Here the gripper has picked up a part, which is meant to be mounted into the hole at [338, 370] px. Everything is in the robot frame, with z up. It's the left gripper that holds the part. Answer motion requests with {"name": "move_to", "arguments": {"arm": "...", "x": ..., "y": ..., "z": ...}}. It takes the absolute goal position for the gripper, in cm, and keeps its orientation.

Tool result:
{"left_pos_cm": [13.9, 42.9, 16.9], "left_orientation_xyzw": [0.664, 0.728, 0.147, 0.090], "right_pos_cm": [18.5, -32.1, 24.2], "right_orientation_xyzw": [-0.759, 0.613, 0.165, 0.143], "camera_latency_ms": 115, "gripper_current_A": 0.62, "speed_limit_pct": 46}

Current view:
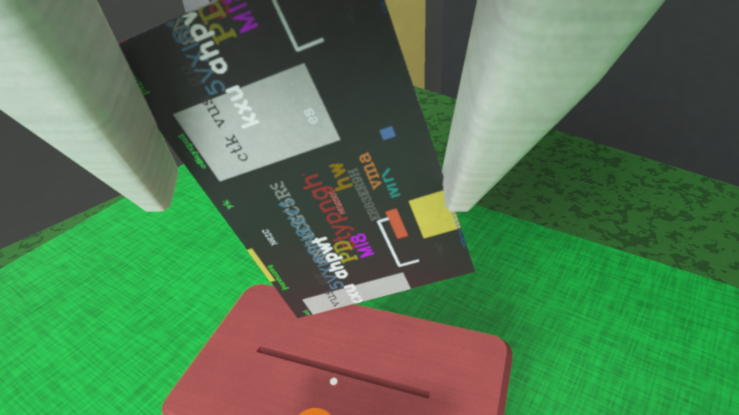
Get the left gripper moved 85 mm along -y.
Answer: {"name": "move_to", "arguments": {"arm": "left", "x": 13.9, "y": 34.4, "z": 16.9}}
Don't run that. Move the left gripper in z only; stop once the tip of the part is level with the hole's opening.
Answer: {"name": "move_to", "arguments": {"arm": "left", "x": 13.9, "y": 42.9, "z": 14.8}}
